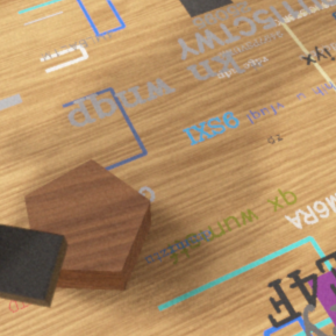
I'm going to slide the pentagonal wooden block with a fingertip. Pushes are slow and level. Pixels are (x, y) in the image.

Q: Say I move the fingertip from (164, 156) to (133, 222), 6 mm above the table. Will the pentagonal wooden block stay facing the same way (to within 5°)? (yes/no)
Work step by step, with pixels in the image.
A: In the image, it goes mostly down.
The center of mass is at (88, 229). Projected to the push's height, it's at (90, 235).
The push's line passes right of the center of mass.
Pushing down, right of the center of mass, turns it clockwise.
Answer: no
